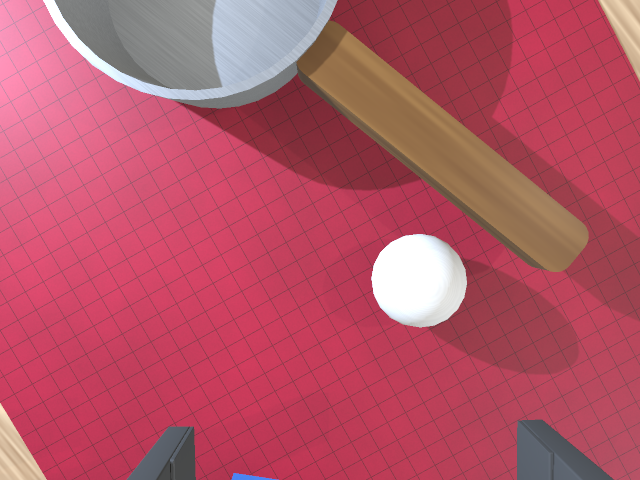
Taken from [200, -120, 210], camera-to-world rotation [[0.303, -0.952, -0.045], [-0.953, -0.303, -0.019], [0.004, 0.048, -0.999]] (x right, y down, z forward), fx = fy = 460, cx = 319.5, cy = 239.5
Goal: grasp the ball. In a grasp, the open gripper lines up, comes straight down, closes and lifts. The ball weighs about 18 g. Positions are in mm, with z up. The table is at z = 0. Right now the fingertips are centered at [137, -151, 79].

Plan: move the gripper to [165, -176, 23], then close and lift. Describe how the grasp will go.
It slips out as the fingers close.
